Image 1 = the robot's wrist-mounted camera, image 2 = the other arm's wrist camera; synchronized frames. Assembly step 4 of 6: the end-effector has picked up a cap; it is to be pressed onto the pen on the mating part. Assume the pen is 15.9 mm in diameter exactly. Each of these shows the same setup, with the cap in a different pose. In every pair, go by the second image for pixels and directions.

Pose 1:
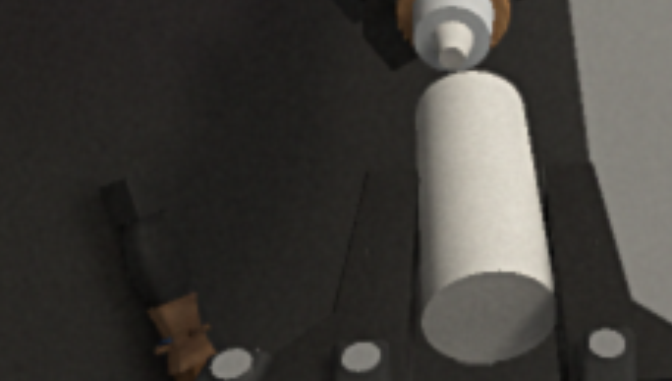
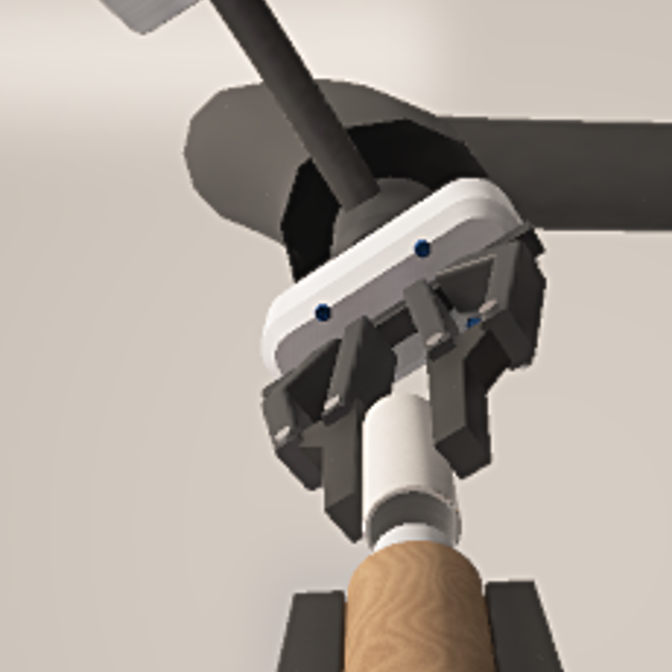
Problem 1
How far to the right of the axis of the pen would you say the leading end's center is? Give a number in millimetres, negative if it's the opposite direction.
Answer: 0
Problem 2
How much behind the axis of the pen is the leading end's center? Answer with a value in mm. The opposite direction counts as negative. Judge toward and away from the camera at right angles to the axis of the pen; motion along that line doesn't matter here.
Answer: 6

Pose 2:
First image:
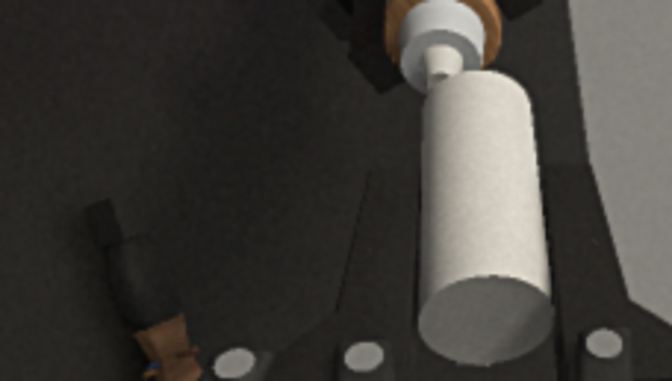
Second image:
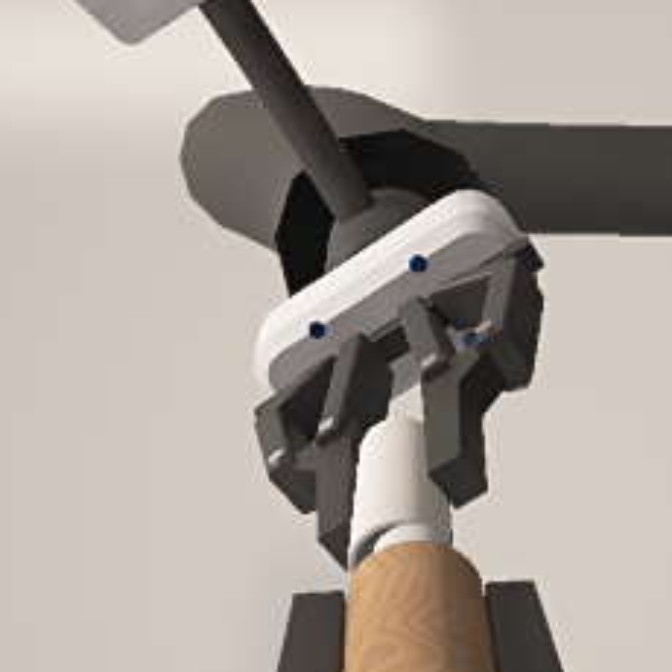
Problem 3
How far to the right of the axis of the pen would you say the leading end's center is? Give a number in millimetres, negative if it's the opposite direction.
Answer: -3
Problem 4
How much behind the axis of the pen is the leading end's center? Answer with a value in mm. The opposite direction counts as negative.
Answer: 8
